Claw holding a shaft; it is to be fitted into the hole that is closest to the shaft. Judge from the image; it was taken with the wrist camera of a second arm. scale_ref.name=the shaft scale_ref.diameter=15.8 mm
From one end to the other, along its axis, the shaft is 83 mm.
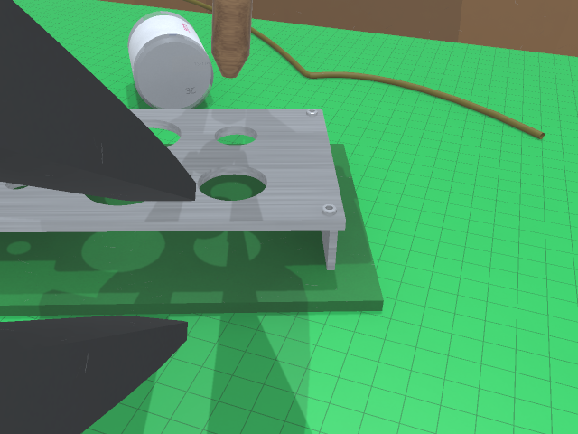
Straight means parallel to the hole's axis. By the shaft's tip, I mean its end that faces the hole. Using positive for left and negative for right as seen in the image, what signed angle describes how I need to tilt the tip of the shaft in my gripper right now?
-5°

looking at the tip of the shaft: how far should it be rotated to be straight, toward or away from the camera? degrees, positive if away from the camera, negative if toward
+5°

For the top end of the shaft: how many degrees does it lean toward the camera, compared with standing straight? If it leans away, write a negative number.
-5°

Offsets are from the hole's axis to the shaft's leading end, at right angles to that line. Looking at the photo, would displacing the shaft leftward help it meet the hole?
No

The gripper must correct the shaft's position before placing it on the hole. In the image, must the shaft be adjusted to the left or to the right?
To the right
